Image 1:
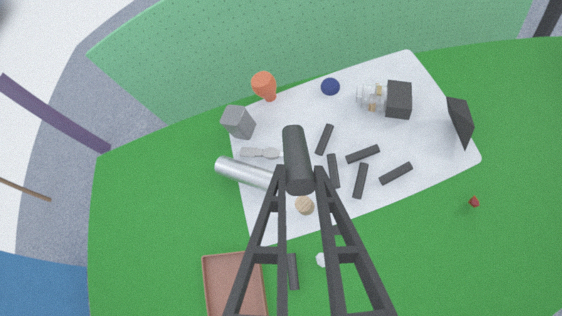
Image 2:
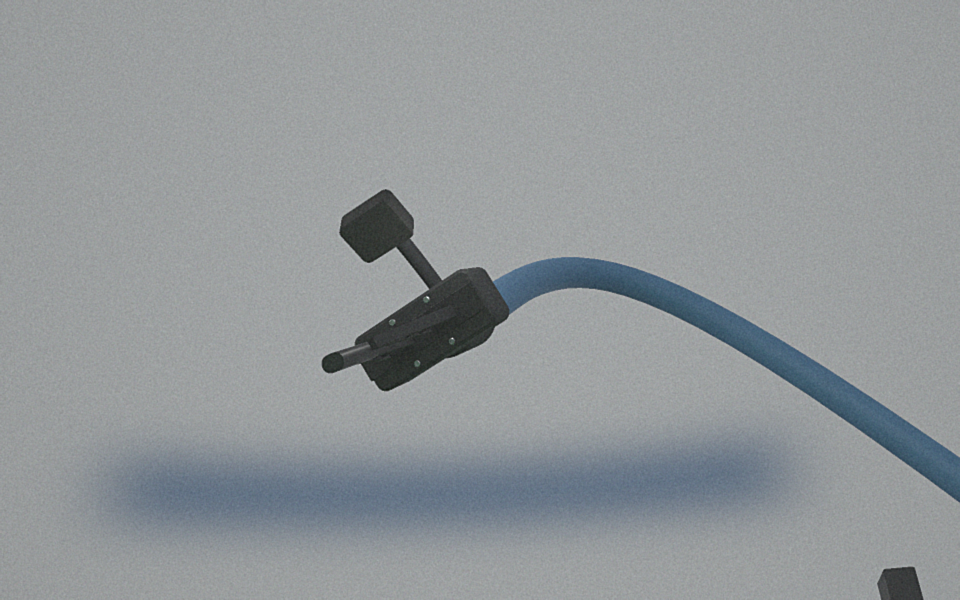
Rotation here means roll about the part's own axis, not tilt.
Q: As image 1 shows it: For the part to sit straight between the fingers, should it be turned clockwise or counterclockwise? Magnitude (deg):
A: 7° clockwise
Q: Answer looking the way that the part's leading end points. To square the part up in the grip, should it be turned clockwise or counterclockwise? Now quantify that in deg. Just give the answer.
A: 7° clockwise
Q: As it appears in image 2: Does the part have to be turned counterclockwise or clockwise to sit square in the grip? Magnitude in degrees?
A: 7° counterclockwise
